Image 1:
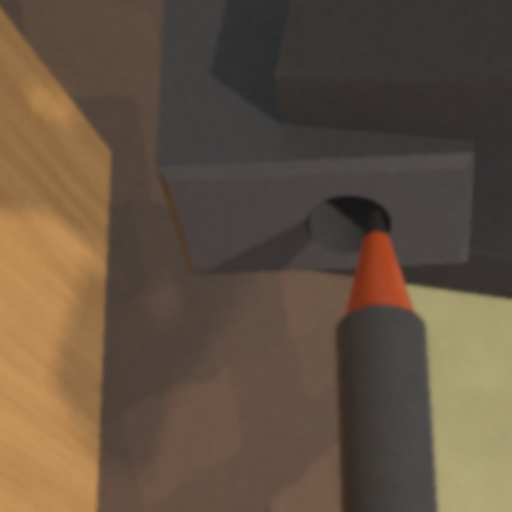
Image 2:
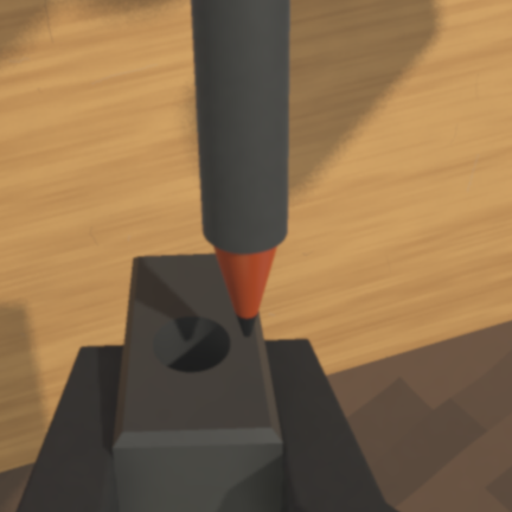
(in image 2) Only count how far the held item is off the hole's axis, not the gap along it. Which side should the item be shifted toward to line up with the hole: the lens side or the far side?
the far side

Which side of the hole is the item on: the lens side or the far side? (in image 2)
the lens side

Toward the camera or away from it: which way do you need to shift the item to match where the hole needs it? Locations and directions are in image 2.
Away

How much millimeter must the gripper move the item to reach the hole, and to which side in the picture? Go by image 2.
7 mm to the left

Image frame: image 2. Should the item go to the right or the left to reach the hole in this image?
The left
